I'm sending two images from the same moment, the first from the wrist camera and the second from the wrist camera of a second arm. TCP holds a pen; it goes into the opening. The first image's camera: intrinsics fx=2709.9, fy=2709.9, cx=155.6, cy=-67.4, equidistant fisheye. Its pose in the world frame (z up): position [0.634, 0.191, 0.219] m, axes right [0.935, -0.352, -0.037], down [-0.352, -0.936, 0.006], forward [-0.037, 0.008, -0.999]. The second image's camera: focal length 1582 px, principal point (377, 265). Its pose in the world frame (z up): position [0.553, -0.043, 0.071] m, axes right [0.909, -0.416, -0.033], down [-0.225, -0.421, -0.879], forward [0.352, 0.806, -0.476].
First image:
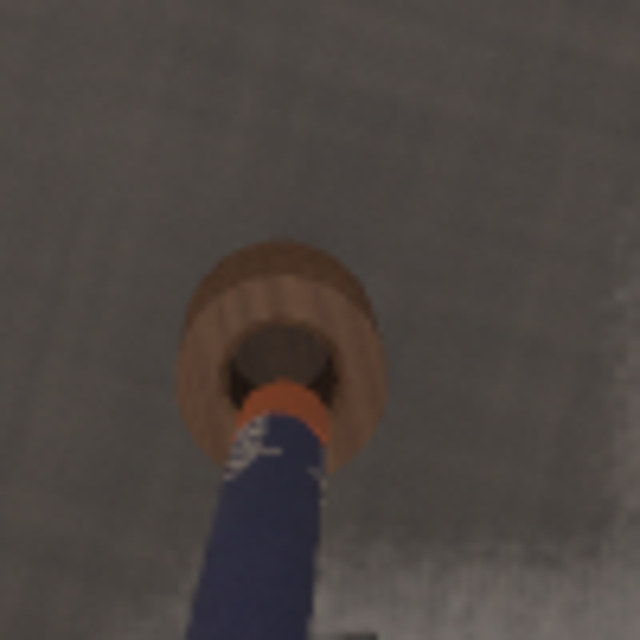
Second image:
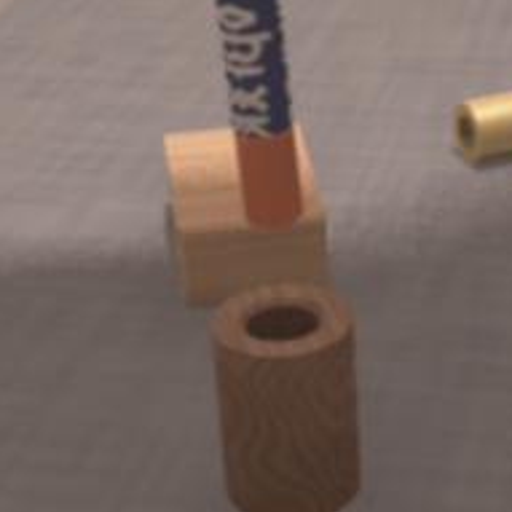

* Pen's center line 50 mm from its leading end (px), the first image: (260, 565)
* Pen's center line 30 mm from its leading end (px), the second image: (250, 19)
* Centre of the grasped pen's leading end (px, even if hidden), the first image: (283, 424)
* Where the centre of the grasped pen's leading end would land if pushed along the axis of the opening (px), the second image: (282, 322)
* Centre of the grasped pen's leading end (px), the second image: (274, 218)
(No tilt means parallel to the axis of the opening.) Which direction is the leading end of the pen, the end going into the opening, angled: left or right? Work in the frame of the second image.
right
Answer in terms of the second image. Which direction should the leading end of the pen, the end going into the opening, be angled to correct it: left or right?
left
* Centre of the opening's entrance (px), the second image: (281, 319)
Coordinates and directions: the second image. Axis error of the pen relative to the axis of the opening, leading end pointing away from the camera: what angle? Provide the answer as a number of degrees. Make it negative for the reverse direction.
+2
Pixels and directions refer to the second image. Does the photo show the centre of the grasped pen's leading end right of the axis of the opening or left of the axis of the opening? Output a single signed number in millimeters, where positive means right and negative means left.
0
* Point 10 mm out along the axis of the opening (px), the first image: (282, 399)
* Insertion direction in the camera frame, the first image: [0.04, -0.01, 1.00]
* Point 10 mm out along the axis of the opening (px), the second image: (277, 259)
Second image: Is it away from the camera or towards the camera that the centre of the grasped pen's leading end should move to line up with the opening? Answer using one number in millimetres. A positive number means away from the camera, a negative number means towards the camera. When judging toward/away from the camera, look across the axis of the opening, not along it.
+1
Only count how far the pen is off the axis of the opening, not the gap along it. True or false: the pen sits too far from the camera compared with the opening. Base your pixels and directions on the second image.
False
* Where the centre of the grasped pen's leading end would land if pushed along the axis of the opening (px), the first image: (282, 392)
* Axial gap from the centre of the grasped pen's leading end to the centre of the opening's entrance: 17 mm
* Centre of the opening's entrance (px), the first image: (282, 381)
